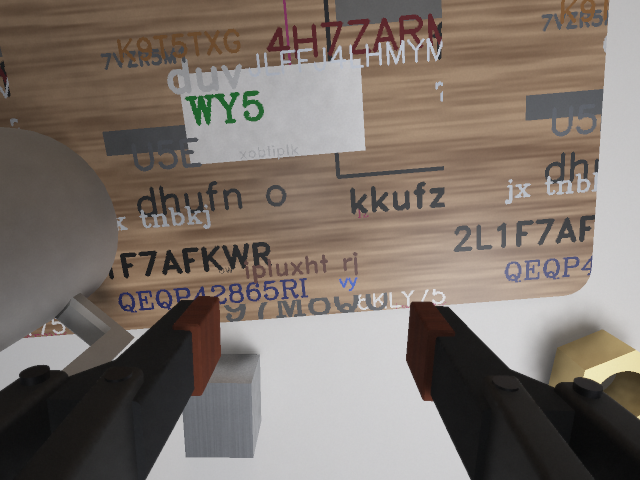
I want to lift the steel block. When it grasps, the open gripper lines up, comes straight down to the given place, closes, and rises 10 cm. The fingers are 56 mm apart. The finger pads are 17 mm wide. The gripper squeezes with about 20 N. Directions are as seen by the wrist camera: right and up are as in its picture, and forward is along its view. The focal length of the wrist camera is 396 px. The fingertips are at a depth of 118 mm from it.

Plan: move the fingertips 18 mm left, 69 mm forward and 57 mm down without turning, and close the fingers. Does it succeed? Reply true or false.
false
